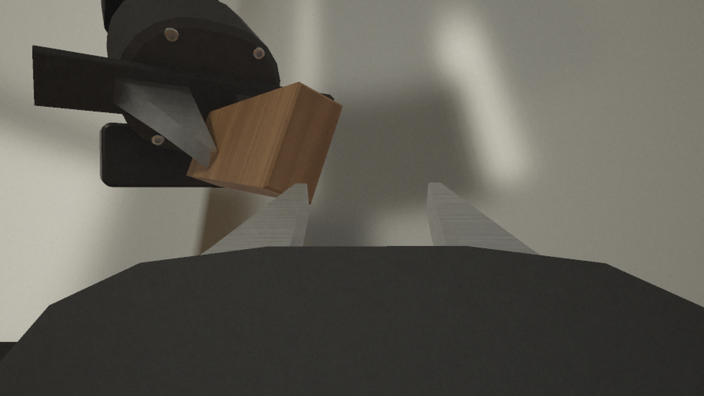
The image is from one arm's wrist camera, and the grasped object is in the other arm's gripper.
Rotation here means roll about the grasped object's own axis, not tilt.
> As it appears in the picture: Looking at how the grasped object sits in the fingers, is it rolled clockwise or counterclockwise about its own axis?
Clockwise
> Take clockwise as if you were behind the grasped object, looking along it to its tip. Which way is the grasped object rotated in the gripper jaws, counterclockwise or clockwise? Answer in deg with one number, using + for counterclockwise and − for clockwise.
+18
